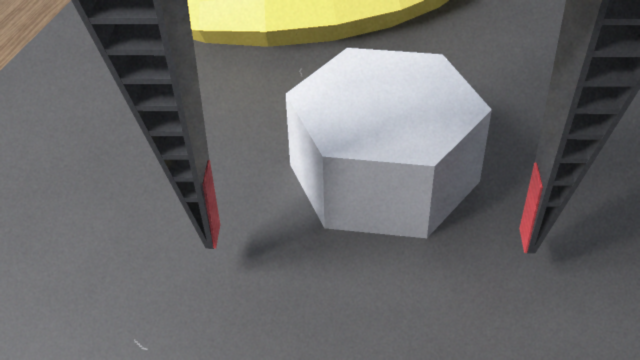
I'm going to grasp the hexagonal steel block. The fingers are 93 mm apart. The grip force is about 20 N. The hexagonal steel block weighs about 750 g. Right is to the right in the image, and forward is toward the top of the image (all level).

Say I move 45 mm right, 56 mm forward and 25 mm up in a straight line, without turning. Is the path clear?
No.
